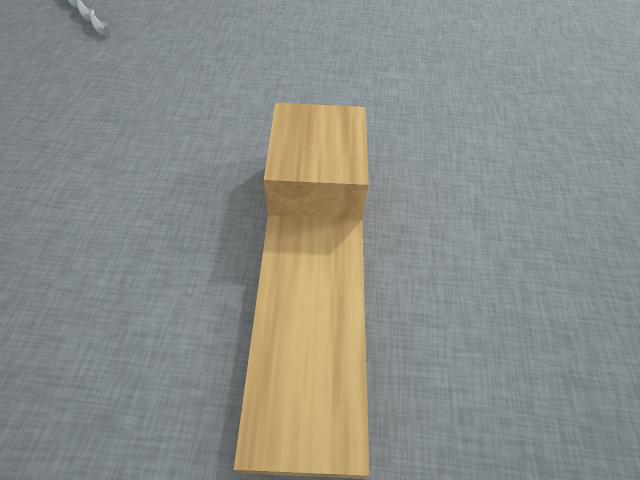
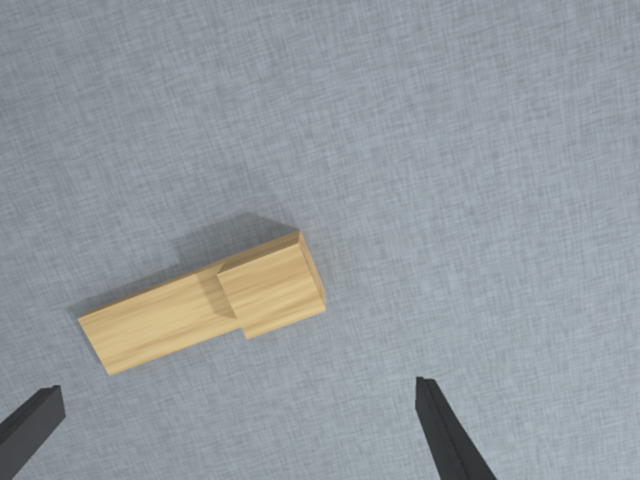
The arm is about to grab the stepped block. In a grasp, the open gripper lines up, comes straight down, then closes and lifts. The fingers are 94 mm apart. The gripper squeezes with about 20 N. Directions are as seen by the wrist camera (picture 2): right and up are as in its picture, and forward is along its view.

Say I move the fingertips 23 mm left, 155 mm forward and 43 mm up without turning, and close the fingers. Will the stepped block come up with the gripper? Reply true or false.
false
